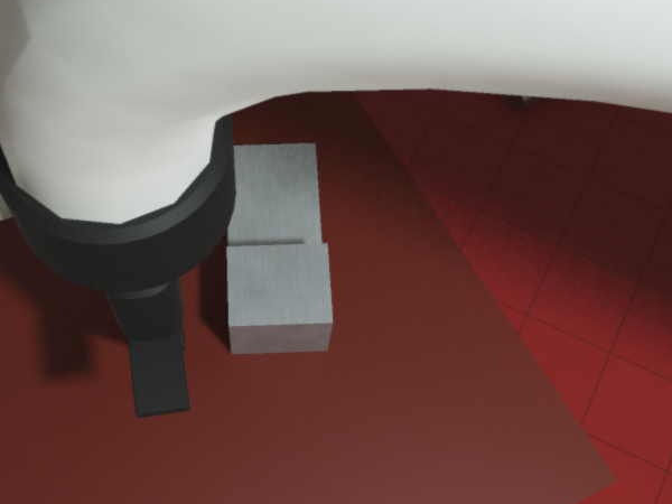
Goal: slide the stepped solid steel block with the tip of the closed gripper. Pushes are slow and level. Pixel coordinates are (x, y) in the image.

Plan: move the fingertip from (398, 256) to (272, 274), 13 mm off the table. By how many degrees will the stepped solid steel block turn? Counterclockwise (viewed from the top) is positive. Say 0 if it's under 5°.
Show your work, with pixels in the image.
In the image, it goes mostly left.
The center of mass is at (276, 271).
The push's line passes through the center of mass.
Pushing left, through the center of mass, slides it with almost no turn.
Answer: 0
